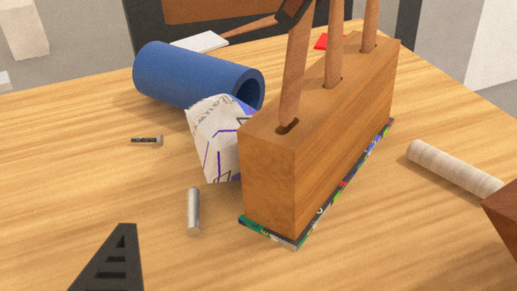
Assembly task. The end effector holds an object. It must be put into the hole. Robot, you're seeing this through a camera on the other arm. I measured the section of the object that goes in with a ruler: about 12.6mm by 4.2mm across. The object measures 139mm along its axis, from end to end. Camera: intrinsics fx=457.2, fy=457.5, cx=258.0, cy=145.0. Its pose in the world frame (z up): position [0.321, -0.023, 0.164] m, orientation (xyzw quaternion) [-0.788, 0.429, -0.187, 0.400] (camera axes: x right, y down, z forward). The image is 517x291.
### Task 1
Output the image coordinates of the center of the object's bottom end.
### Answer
[286, 122]
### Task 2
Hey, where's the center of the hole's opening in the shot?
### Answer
[287, 125]
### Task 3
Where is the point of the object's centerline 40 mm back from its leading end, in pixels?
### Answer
[300, 27]
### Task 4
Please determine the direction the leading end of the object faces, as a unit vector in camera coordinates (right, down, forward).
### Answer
[-0.09, 0.81, 0.58]
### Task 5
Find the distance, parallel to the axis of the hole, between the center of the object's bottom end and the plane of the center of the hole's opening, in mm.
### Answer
3 mm
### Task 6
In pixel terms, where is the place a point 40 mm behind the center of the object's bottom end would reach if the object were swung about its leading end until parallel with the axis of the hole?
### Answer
[285, 28]
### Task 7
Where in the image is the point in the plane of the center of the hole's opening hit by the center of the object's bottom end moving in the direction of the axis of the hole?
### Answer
[286, 128]
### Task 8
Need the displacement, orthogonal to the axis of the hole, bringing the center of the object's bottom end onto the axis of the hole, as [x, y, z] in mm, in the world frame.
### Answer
[1.9, 1.0, 0.0]
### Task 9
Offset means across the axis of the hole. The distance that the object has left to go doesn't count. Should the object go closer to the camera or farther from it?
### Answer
Farther
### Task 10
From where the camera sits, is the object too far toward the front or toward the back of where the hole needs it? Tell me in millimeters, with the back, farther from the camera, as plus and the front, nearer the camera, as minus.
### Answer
-2 mm
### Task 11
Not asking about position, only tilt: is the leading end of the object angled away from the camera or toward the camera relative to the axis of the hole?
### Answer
toward
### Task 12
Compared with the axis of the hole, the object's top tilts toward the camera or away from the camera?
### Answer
away
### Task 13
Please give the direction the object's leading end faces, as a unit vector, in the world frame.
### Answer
[-0.11, 0.09, -0.99]
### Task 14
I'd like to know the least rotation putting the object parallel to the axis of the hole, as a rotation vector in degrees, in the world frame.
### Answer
[-5, -6, 0]
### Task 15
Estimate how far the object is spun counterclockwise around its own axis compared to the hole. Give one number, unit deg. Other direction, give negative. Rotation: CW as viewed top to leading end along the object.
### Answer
1.6
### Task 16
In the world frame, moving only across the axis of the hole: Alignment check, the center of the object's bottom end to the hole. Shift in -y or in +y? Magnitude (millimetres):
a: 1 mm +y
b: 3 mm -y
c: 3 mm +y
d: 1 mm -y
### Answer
a
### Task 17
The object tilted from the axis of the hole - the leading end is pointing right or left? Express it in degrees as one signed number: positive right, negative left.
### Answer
-7.7
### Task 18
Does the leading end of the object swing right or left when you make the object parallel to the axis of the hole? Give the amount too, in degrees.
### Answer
right, 7.7 deg
